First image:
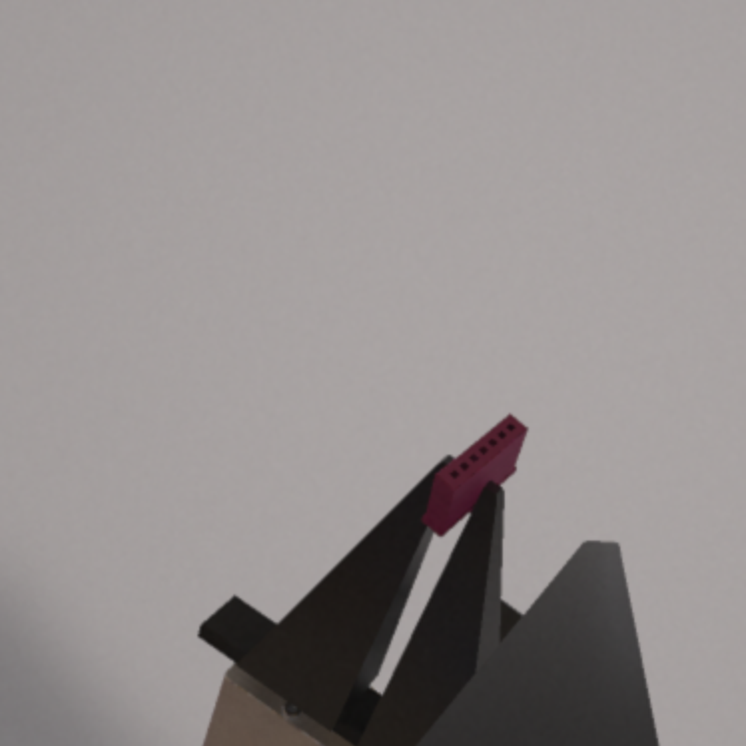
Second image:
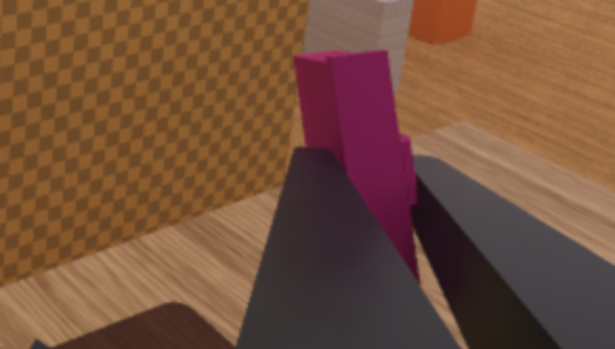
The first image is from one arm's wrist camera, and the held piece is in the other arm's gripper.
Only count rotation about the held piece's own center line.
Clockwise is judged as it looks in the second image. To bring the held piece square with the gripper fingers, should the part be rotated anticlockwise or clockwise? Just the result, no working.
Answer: Clockwise
